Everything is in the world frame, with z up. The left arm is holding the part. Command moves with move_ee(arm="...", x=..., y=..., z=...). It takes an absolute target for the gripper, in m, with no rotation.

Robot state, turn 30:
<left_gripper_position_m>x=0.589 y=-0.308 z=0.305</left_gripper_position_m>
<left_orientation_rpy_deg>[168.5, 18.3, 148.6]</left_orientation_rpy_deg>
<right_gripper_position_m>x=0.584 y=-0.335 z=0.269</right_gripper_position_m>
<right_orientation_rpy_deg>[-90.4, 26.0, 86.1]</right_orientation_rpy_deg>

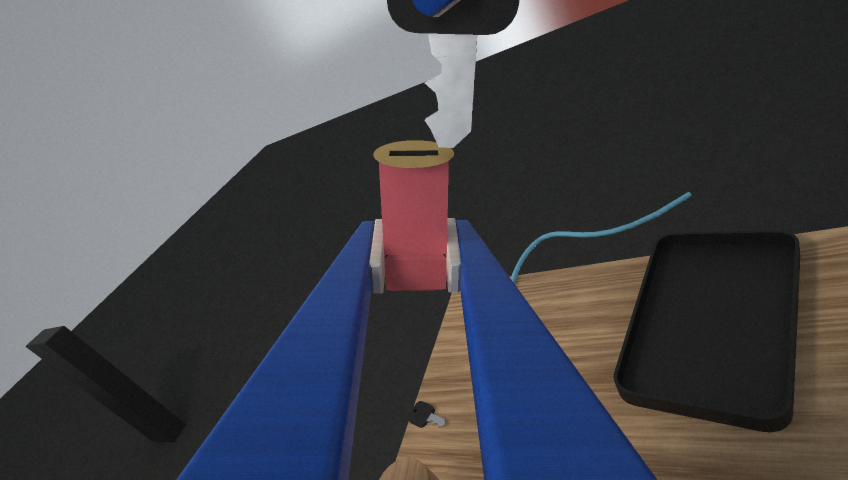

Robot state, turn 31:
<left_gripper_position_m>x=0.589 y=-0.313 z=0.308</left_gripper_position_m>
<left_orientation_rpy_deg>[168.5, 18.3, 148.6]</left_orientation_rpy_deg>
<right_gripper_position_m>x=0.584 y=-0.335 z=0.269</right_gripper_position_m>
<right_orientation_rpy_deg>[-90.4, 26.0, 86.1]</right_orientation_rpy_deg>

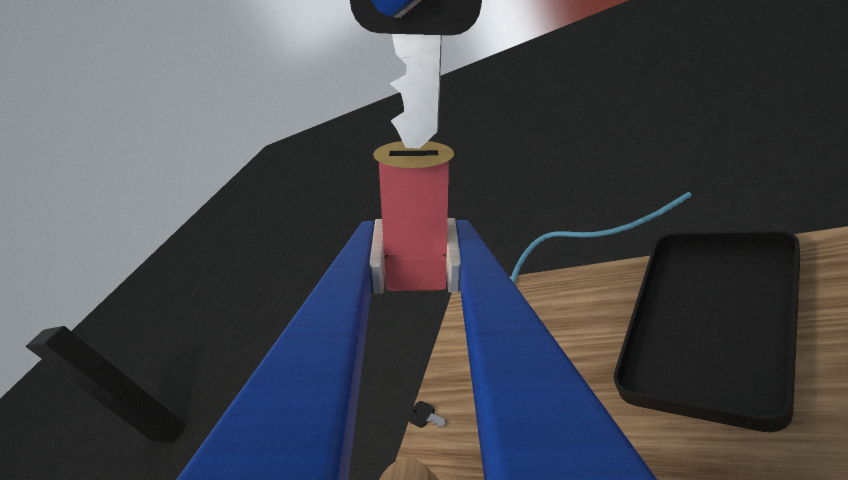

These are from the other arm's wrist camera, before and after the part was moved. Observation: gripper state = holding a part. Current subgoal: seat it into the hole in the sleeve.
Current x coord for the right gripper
0.584
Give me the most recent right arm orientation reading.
[-90.4, 26.0, 86.1]
